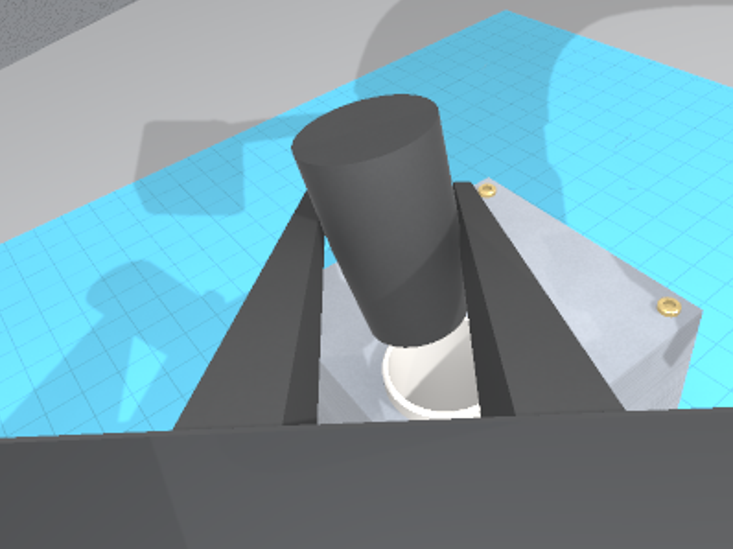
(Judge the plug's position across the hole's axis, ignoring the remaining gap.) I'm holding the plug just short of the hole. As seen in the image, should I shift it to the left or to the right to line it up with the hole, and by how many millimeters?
To the right, 5.0 mm
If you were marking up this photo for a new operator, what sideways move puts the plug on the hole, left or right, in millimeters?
Right, 5.0 mm
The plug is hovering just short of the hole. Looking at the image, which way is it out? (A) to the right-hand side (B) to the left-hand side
B
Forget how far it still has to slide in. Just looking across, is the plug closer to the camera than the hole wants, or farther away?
farther away
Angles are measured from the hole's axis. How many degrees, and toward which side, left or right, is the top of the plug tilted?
7 degrees, left
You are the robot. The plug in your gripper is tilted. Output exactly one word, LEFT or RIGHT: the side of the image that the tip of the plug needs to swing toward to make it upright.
LEFT
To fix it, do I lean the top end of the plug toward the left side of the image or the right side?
Right side
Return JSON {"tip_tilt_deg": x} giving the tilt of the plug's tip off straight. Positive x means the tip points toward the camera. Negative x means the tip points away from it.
{"tip_tilt_deg": 8}
